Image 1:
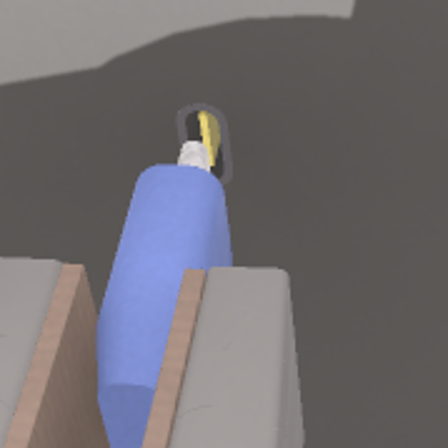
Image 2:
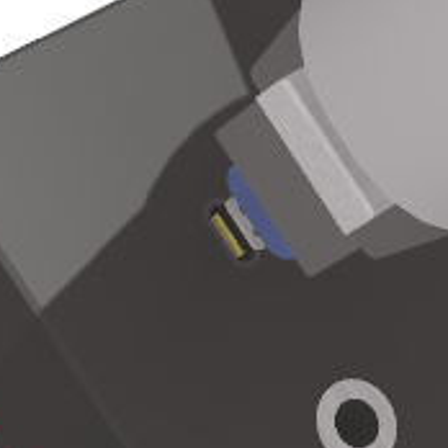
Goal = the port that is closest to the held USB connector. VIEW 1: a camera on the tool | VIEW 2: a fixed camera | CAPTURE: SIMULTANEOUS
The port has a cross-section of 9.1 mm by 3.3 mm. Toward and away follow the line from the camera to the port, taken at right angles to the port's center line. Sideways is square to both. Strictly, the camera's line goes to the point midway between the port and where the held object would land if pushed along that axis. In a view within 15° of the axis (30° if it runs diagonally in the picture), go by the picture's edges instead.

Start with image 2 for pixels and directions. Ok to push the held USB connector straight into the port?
Yes. It's lined up and straight, so push it straight in.

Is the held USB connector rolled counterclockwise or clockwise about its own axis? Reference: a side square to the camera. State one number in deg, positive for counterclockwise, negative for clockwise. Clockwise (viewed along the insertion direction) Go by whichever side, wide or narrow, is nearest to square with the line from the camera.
-1.5

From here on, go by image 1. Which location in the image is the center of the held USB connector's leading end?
(198, 171)

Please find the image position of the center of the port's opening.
(205, 146)

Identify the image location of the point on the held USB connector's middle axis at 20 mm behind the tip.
(162, 323)

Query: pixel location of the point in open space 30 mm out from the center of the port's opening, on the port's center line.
(147, 377)

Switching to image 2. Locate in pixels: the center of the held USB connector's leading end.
(244, 224)

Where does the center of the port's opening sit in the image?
(231, 233)

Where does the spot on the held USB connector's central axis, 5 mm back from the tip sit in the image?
(262, 212)

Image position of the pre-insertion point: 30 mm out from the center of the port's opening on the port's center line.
(339, 161)

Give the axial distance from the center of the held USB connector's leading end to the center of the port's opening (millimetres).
3.8

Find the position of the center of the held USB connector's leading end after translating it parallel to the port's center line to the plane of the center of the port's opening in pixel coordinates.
(231, 233)

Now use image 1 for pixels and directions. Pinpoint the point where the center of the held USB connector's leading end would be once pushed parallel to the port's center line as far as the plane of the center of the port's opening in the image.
(205, 146)
